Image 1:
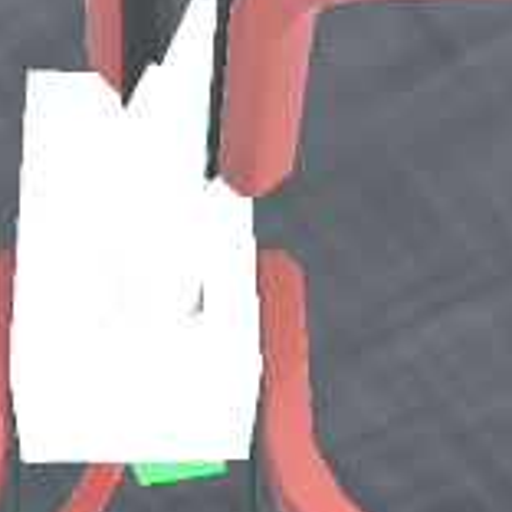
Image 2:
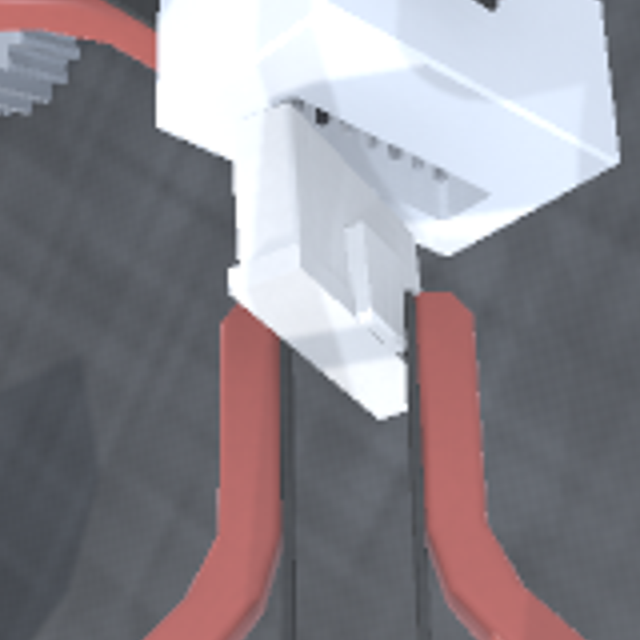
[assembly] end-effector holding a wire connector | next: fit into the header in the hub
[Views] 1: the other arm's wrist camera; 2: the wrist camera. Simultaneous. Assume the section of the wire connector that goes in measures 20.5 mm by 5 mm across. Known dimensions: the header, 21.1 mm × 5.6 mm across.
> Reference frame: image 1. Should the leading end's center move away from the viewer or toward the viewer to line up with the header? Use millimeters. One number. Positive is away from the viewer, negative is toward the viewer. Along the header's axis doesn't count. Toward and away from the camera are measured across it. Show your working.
Image 1: leading end at (195, 221), header at (167, 206)
Image 2: leading end at (327, 181), header at (372, 162)
Let g be the gap along the axis, d the offset away from image 1's camera, and s the offset to the right in image 1
s ≈ 2.3 mm
In image 1 it looks -1.1 mm out along the axis: 0.59 g + 0.81 d - 0.01 s = -1.1
In image 2 it looks 1.3 mm out along the axis: 0.84 g + 0.4 d + 0.37 s = 1.3
Solving: g = 1.8 mm, d = -2.6 mm
Final answer: 2.6
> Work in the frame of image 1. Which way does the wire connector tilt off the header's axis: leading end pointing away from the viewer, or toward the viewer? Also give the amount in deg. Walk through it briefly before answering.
If it were straight, the wire connector would be seen about 36° from end-on
It's seen about 35° from end-on
Its back end leans 36 - 35 = 1° toward the viewer, so its leading end points away from the viewer
Final answer: 1° away
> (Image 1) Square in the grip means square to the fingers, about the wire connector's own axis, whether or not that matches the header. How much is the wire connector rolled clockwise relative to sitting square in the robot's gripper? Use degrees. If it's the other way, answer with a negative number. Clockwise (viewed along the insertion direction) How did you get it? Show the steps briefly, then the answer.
Across its leading end, its midline runs from (166, 214) to (224, 228)
Square in the fingers, that would run from (174, 203) to (217, 239)
So it's rolled about 27° anticlockwise
Final answer: -27
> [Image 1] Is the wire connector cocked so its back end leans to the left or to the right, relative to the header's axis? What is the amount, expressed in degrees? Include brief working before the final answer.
Leading end at (195, 221)
10 mm back along its center line: (188, 144)
If it were straight, that would be at (200, 143)
The difference has a component of 11.7 px to the left
At about 13.36 px/mm, that's 11.7 / 13.36 = 0.9 mm
Its back end leans asin(0.9 / 10) = 5° that way, so its leading end points to the right
Final answer: 5° left
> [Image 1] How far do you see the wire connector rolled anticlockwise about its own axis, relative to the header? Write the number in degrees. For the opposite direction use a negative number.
-20
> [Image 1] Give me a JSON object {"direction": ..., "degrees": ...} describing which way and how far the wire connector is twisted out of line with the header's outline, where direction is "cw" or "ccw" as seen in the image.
{"direction": "cw", "degrees": 20}
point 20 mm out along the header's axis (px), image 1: (172, 40)
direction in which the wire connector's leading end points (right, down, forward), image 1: [0.03, 0.58, 0.82]
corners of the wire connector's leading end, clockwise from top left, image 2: (228, 122), (288, 98), (415, 233), (361, 253)
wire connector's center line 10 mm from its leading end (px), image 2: (337, 291)
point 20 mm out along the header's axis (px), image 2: (382, 398)
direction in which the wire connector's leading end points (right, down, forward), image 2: [-0.11, -0.85, 0.52]
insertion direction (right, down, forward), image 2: [-0.05, -0.88, 0.46]
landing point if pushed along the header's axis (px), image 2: (326, 162)
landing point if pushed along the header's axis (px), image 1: (194, 233)
